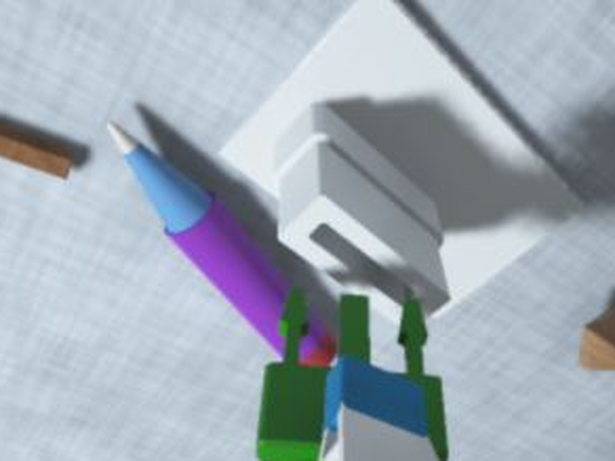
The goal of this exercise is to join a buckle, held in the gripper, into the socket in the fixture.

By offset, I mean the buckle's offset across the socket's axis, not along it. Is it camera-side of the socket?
No.

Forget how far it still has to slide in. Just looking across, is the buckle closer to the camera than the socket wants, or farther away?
farther away

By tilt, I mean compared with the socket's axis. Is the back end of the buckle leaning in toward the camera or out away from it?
away

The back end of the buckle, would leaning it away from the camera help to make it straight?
No

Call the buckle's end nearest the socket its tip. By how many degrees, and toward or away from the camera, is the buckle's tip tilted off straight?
4 degrees, toward the camera.

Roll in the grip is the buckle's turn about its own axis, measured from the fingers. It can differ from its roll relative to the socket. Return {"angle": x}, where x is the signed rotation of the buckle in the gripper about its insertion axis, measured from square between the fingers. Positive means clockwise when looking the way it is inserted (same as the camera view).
{"angle": -22}

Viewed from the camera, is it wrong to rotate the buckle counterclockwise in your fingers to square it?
Yes

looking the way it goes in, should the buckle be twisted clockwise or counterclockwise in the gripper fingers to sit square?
clockwise

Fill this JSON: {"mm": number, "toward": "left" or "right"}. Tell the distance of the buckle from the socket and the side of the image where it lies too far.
{"mm": 4.6, "toward": "left"}

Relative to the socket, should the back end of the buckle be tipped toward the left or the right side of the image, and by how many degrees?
Toward the right side, 4 degrees

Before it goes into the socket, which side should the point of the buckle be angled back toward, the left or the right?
It should be angled back toward the left.

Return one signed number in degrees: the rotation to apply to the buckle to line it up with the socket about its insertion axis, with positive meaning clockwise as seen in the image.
37
